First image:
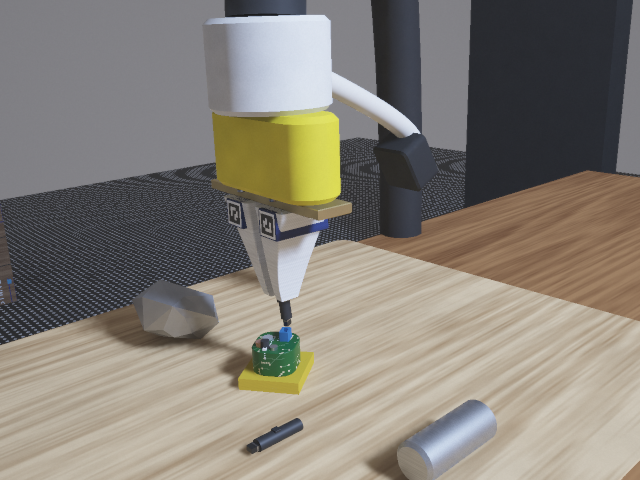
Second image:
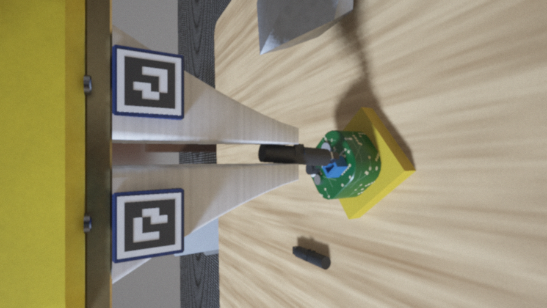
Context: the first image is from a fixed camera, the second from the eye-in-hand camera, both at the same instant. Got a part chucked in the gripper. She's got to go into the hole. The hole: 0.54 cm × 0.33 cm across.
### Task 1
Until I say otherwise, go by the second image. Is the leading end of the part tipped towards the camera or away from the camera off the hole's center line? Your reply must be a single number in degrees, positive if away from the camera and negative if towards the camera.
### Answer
-4
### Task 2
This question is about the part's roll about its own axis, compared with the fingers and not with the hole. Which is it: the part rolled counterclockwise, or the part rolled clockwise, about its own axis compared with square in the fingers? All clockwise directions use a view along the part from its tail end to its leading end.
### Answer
Counterclockwise
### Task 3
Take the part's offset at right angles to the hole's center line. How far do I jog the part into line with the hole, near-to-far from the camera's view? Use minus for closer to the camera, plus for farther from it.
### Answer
+5 mm
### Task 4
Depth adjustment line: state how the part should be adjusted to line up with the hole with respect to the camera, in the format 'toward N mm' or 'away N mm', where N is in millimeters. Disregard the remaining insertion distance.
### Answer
away 5 mm
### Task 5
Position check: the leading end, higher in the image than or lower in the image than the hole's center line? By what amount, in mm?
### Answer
Higher, 4 mm
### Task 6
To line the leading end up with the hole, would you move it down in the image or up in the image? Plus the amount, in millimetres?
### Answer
Down, 4 mm
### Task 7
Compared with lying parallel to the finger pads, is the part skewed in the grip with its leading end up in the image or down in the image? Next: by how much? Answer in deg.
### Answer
Down, 4°
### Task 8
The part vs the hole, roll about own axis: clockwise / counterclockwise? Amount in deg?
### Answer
Hard to tell from this view: somewhere between 24° clockwise and 7° counterclockwise. I'd look again from closer, or from another side.
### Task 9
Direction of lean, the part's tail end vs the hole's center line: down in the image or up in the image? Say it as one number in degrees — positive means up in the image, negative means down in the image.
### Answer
+4
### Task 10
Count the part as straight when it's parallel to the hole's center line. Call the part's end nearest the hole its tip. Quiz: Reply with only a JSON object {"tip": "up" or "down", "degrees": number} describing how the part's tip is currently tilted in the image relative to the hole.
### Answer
{"tip": "down", "degrees": 4}
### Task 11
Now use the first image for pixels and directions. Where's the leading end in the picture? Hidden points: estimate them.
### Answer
(287, 325)
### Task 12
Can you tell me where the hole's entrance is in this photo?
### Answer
(285, 329)
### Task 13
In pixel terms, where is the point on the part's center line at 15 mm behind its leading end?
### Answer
(284, 303)
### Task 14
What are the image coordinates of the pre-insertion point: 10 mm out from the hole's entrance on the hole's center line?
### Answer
(284, 315)
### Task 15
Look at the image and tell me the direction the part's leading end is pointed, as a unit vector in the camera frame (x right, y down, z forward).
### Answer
[0.12, 0.95, 0.28]
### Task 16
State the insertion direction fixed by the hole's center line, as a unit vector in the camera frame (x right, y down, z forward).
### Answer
[0.03, 0.95, 0.30]
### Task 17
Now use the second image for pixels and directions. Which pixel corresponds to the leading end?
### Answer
(335, 158)
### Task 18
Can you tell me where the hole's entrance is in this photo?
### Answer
(329, 166)
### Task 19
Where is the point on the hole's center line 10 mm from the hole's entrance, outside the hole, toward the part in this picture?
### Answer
(310, 167)
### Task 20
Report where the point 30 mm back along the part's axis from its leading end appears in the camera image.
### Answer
(272, 153)
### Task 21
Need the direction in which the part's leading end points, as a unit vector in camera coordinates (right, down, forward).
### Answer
[0.90, 0.07, 0.43]
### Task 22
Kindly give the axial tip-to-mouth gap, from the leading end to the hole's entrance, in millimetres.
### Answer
1 mm
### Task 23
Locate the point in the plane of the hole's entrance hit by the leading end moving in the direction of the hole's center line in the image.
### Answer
(336, 158)
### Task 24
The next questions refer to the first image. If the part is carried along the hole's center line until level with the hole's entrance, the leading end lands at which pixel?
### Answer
(287, 325)
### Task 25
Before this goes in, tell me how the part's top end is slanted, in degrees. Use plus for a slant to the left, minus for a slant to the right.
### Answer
+5°
